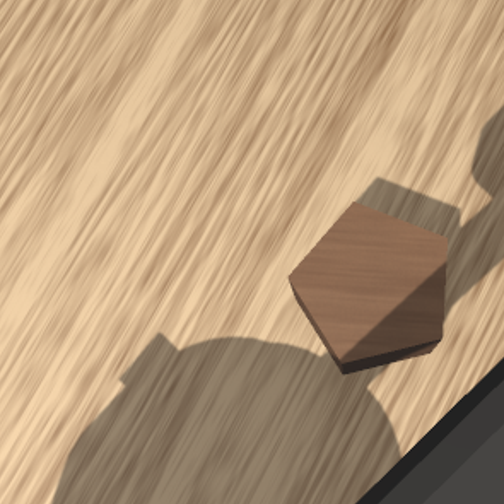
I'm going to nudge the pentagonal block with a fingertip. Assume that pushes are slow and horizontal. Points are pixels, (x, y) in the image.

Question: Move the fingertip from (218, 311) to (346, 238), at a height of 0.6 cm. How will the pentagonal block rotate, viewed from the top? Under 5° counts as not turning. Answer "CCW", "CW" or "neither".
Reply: CW
